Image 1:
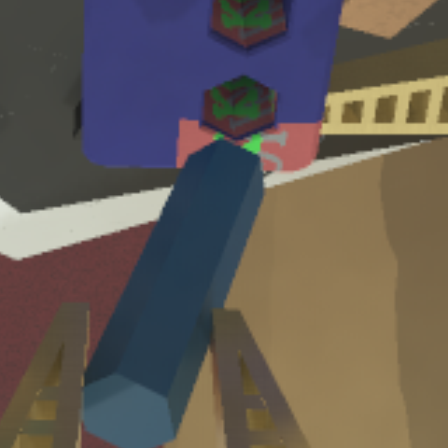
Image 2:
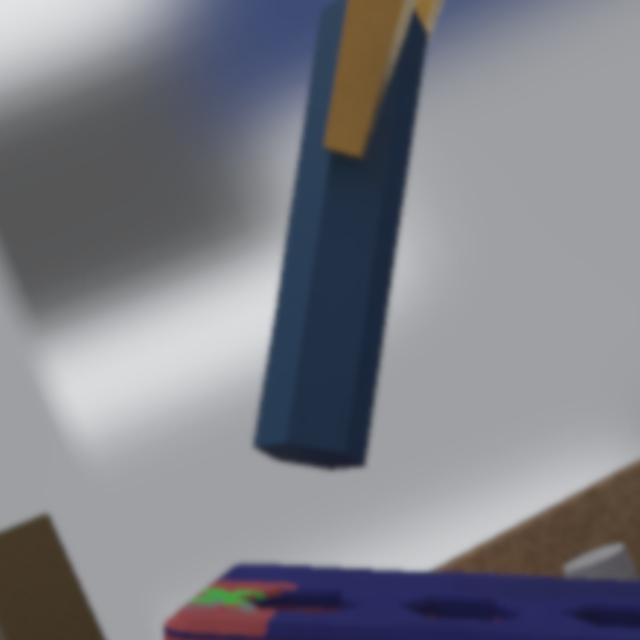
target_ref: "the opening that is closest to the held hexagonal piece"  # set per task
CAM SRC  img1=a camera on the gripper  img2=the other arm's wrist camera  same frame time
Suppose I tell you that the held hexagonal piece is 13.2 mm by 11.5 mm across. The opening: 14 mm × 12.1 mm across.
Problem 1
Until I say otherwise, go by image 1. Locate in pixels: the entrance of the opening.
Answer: (240,111)
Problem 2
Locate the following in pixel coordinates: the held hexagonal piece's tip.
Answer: (226,173)
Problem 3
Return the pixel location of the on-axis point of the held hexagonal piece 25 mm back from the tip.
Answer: (185,270)
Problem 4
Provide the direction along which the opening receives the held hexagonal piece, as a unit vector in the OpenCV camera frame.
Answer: [0.03, -0.64, 0.77]
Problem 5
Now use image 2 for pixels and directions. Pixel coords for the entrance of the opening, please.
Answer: (304,600)
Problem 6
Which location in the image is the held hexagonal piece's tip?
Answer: (309,457)
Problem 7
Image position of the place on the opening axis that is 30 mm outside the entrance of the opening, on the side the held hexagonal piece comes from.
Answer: (311,333)
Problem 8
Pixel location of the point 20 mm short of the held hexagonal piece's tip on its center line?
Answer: (334,290)
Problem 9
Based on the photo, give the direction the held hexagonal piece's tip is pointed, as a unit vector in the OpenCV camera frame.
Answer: [-0.14, 0.98, -0.13]
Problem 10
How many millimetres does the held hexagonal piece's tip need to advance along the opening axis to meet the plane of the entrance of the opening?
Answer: 16.0 mm
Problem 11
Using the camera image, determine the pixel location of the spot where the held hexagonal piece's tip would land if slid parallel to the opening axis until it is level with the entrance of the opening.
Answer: (305,595)
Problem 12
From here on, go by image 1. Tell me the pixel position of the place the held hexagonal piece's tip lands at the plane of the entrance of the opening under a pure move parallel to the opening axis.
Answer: (221,111)
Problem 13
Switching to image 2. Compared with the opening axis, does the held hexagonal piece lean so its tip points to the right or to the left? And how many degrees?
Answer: 7° left
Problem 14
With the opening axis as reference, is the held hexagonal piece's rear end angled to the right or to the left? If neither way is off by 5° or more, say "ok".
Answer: right
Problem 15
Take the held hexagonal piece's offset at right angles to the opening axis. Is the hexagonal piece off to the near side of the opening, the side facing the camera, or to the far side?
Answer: far
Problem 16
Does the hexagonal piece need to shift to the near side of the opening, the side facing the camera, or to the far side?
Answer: near
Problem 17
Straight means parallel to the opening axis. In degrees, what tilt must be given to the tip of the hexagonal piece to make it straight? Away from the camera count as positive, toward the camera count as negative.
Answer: +16°
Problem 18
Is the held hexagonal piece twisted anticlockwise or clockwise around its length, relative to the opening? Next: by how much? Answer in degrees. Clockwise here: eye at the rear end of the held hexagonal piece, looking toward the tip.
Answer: 13° anticlockwise
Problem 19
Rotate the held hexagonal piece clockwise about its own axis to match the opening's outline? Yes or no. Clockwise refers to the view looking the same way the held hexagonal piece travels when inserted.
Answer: yes
